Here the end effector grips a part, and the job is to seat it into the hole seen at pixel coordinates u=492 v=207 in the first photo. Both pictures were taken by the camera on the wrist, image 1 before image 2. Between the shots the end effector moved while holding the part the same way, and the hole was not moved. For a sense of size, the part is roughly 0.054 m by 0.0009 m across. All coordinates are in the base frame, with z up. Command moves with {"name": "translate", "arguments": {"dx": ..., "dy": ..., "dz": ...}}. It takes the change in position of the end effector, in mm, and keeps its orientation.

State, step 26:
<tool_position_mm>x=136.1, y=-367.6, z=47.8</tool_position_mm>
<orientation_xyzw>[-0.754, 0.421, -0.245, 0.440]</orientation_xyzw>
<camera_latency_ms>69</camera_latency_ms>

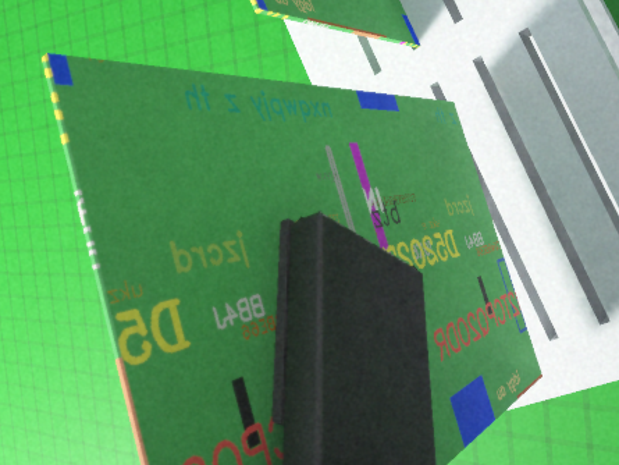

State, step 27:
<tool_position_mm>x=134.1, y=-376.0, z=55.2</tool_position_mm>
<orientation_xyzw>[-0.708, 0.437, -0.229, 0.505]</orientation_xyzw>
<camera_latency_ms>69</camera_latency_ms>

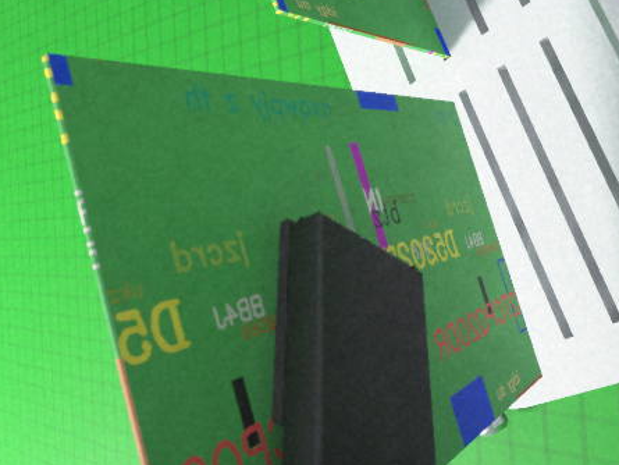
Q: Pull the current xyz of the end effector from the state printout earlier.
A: x=134.1, y=-376.0, z=55.2
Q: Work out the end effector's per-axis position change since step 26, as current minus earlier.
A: x=-2.0, y=-8.4, z=7.4
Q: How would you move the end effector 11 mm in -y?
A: {"name": "translate", "arguments": {"dx": 0.0, "dy": -11.0, "dz": 0.0}}
